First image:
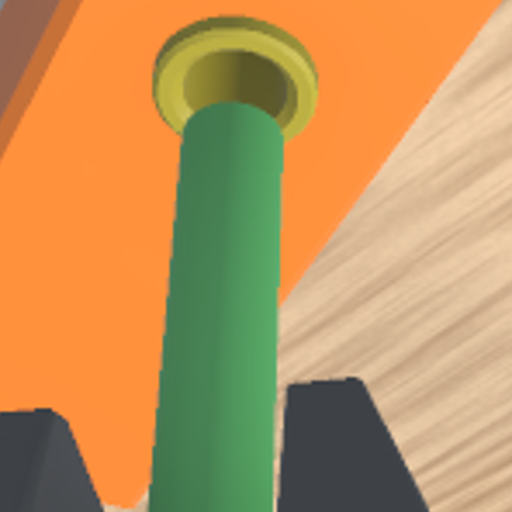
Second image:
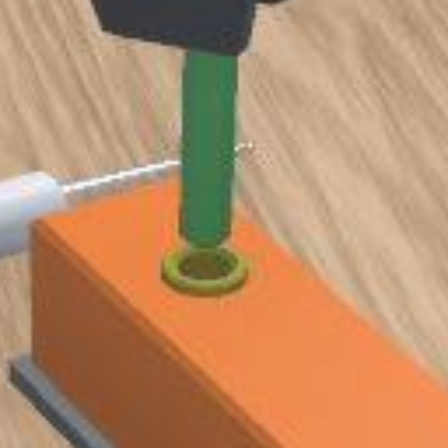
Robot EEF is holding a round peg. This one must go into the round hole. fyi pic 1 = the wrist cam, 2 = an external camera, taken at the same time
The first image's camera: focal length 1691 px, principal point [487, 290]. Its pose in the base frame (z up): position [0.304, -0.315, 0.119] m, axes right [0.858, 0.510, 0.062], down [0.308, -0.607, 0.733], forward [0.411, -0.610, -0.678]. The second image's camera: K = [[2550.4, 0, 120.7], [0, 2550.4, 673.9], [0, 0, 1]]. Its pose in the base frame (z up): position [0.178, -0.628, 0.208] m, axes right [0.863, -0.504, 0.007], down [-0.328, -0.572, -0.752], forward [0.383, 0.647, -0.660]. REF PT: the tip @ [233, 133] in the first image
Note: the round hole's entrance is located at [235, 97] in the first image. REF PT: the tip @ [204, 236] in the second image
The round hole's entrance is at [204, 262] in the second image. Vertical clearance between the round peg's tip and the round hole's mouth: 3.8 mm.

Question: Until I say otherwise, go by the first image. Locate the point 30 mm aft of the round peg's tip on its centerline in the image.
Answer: [211, 495]

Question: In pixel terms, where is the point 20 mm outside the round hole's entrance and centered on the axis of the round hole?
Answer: [221, 312]

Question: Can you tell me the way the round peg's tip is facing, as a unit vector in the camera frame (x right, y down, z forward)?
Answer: [-0.06, -0.73, 0.68]

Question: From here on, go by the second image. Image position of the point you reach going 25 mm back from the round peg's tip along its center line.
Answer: [210, 60]

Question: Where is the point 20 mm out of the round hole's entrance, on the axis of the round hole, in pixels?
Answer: [209, 125]

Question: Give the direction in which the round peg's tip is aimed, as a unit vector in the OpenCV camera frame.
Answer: [-0.01, 0.75, 0.66]

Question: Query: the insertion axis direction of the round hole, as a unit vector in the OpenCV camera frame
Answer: [-0.01, 0.75, 0.66]

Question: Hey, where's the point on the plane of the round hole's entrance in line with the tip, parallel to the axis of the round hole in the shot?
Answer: [204, 262]

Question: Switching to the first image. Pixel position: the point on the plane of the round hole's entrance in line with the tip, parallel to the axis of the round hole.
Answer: [235, 96]

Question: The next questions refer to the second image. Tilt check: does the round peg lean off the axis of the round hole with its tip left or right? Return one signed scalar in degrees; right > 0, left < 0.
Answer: 0

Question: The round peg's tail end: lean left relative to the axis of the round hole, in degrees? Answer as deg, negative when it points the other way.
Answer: 0
